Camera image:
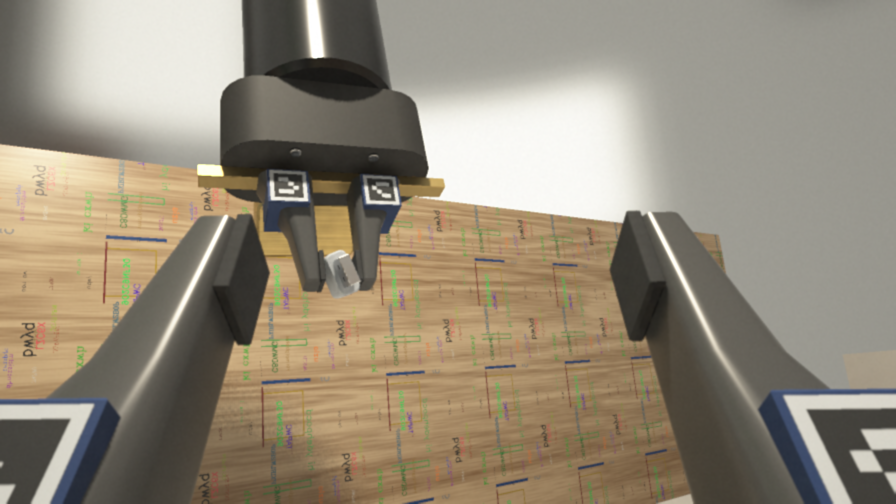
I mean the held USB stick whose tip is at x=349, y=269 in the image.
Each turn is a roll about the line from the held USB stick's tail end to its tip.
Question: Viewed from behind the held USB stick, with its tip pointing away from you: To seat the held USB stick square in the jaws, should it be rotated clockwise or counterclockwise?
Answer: Counterclockwise

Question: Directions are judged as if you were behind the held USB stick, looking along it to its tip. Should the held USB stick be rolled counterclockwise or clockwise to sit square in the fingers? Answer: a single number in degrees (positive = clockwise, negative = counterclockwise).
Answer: -22
